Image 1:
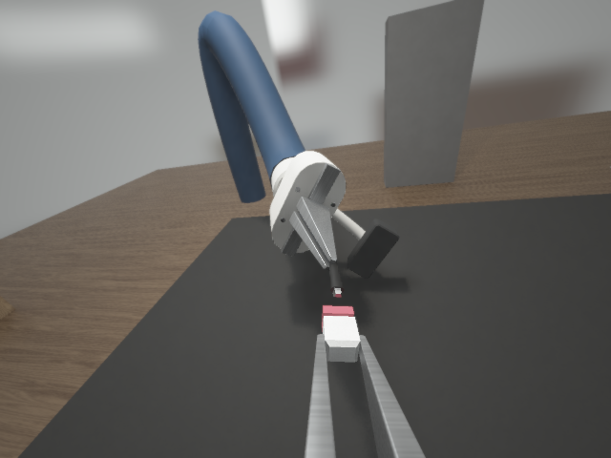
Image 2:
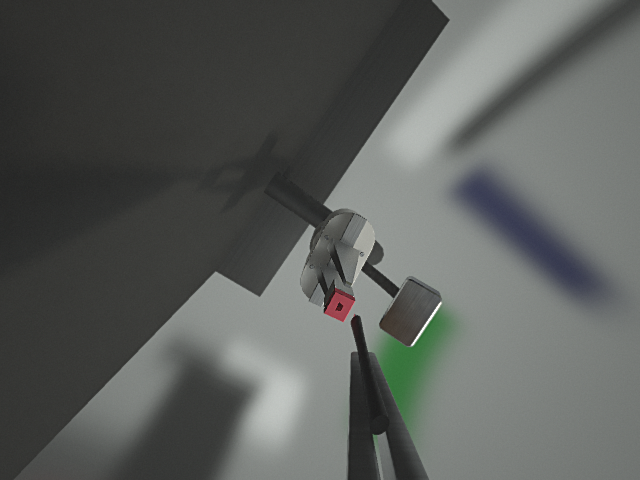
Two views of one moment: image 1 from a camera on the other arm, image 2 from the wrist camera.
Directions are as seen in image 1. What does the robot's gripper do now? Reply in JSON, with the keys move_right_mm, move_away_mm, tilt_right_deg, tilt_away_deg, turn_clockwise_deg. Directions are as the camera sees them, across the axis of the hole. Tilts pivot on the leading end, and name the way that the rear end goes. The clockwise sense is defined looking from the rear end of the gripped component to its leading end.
{"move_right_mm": -2.4, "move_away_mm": 8.8, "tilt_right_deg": 0, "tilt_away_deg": 0, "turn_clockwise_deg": 1}
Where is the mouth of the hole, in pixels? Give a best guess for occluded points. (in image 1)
(336, 315)
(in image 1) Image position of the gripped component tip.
(338, 295)
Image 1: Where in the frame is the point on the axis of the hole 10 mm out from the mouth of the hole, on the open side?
(334, 302)
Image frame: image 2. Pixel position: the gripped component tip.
(354, 317)
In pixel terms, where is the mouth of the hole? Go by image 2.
(339, 307)
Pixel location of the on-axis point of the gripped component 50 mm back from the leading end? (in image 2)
(370, 385)
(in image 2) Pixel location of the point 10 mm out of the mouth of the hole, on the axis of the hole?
(340, 315)
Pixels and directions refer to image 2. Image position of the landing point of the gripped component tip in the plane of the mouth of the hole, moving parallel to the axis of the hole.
(353, 312)
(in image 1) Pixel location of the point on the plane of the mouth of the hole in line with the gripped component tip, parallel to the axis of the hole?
(339, 302)
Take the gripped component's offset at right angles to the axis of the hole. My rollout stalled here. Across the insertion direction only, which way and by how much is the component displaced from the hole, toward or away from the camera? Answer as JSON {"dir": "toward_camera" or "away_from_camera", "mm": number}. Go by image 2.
{"dir": "away_from_camera", "mm": 5}
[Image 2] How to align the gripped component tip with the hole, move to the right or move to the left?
Left
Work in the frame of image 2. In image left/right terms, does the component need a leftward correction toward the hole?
Yes
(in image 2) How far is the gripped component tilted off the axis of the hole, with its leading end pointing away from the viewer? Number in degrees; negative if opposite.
0
